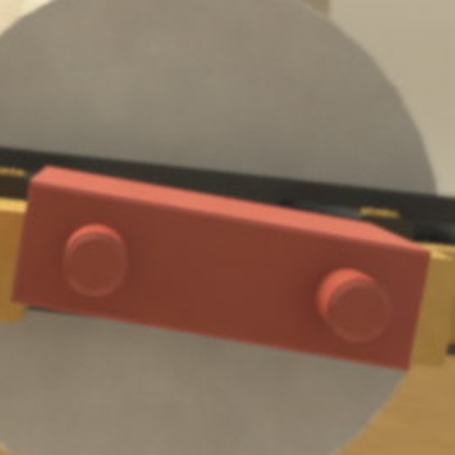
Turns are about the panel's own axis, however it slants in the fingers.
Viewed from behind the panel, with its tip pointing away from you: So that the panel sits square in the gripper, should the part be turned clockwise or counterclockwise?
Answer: clockwise

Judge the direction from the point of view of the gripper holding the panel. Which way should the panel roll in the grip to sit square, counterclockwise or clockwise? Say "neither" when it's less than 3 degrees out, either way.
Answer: clockwise
